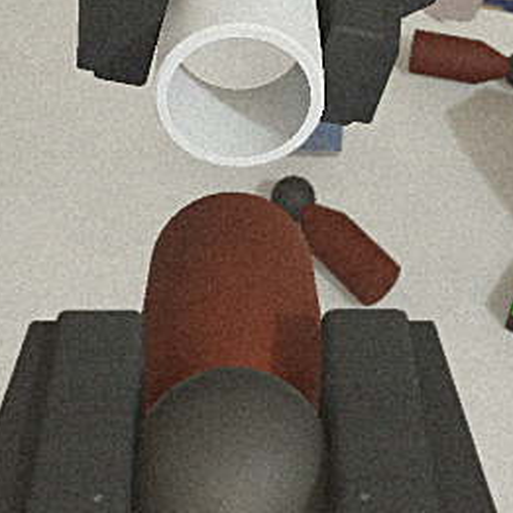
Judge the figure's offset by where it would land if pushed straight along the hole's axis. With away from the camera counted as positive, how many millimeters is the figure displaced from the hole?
2.5 mm
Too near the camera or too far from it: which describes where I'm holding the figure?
Too far from it.
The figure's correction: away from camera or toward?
Toward the camera.
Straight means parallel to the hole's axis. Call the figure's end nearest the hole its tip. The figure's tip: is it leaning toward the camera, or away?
away
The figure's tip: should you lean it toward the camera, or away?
toward
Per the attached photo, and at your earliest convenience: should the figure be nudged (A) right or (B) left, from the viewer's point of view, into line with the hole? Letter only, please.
A
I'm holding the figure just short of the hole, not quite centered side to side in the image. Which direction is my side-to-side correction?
Rightward.
